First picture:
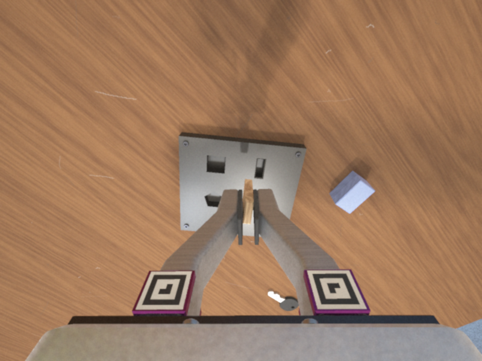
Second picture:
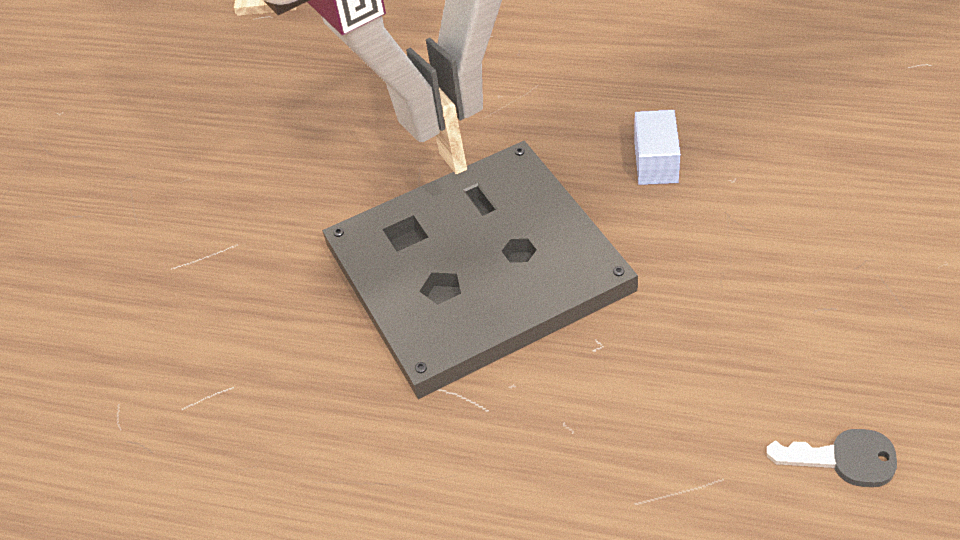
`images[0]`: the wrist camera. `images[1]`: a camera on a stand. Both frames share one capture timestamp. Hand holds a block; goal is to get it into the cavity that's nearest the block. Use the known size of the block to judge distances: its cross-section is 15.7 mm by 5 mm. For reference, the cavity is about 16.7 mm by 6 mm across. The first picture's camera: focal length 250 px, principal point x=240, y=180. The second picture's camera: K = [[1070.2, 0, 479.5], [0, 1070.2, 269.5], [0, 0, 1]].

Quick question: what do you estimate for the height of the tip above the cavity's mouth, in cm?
2.97 cm
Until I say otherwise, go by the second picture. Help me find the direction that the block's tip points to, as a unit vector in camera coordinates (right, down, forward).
[0.14, 0.69, 0.71]
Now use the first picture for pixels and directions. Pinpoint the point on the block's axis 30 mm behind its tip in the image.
x=248, y=210
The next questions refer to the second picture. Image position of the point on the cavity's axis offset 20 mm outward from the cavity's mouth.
x=475, y=166
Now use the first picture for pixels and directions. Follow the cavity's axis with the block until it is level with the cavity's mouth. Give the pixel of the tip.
x=247, y=170
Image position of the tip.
x=247, y=188
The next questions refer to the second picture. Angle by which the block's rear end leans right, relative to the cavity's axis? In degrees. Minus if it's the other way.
-2
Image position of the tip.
x=453, y=162
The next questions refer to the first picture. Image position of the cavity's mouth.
x=260, y=168
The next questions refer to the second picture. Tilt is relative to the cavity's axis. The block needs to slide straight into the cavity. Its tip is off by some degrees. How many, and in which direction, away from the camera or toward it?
5 degrees, toward the camera.
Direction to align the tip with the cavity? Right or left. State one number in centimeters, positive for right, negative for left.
+0.87
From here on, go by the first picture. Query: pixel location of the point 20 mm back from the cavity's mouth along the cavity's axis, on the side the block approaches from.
x=261, y=180
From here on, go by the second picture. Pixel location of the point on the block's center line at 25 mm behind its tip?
x=443, y=113
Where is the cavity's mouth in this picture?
x=480, y=199
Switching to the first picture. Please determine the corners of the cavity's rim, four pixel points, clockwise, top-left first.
x=257, y=159, x=265, y=159, x=262, y=178, x=255, y=177
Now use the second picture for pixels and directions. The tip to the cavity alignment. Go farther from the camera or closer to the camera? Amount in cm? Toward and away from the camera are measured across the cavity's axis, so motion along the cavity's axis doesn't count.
Farther, 0.62 cm
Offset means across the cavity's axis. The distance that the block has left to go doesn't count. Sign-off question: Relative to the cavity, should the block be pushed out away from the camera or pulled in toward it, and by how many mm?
Out away from the camera, 6.2 mm
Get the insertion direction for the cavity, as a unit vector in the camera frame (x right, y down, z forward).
[0.10, 0.63, 0.77]
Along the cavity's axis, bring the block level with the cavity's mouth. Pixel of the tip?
x=461, y=212
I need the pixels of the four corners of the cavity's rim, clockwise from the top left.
x=465, y=190, x=477, y=184, x=495, y=208, x=483, y=214
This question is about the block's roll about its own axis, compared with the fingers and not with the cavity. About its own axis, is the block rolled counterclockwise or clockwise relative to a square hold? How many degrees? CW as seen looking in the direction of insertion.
Clockwise, 8 degrees
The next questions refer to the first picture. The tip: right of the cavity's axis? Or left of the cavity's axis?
Left
